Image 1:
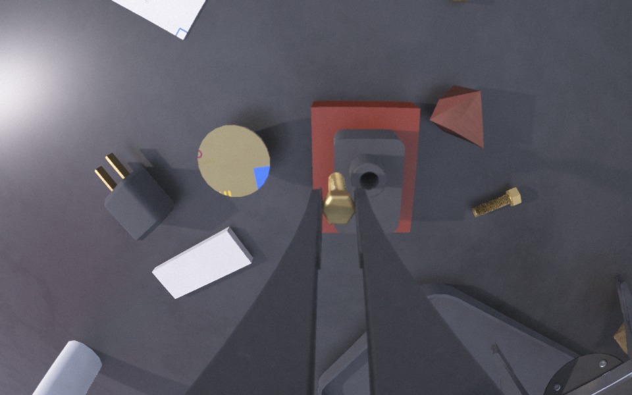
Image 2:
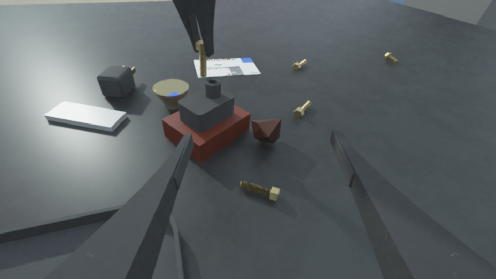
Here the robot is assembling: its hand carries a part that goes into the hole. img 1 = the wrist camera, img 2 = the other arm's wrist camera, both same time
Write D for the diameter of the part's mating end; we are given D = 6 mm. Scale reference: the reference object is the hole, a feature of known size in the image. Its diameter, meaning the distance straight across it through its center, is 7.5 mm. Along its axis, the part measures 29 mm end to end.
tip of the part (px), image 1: (336, 179)
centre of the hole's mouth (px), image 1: (369, 180)
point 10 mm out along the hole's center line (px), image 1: (371, 191)
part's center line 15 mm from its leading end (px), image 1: (337, 194)
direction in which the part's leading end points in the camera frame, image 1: [0.02, -0.38, 0.93]
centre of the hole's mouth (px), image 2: (212, 81)
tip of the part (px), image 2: (203, 76)
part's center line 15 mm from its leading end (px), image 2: (203, 59)
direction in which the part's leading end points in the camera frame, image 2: [-0.11, 0.76, 0.65]
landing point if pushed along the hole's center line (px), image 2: (203, 76)
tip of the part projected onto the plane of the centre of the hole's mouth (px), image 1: (336, 179)

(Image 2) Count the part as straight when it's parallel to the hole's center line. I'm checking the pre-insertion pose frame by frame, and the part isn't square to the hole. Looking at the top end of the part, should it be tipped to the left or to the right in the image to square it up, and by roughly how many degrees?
To the left, about 2°

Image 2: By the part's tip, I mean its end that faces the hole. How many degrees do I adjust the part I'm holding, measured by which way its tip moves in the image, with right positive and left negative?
2°

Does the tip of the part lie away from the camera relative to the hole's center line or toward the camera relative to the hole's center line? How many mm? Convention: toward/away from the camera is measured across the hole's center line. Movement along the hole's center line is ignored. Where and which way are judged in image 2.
9.7 mm away

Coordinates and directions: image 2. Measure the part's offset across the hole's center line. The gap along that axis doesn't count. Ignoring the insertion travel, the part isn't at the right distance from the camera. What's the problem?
It's too far from the camera.

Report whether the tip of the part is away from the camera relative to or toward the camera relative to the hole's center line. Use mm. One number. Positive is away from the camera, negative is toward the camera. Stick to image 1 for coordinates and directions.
-2.5

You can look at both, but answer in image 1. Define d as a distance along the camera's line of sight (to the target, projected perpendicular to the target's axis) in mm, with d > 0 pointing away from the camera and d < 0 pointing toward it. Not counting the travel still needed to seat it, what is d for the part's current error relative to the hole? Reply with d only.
-2.5
